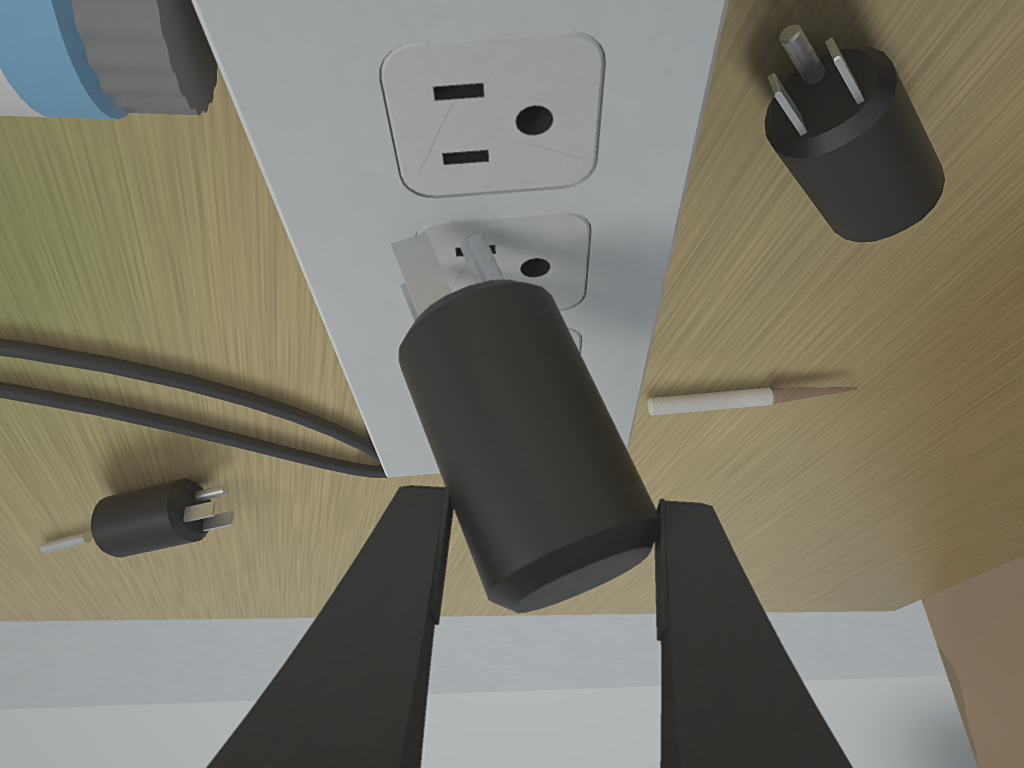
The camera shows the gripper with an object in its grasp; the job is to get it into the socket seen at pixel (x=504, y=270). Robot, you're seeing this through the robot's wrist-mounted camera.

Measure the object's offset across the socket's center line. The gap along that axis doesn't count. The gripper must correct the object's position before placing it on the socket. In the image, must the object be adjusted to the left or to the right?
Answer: To the right
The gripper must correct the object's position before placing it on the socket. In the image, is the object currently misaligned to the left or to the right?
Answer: To the left
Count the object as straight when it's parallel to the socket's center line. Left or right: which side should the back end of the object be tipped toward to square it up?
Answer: Left
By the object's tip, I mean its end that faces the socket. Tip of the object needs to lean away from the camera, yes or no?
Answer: Yes
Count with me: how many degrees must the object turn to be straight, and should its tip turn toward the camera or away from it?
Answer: 5.8 degrees, away from the camera.
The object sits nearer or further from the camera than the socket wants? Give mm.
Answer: Nearer, 11.9 mm.
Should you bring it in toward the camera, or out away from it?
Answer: Out away from it
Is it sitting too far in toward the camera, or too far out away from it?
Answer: Too far in toward the camera
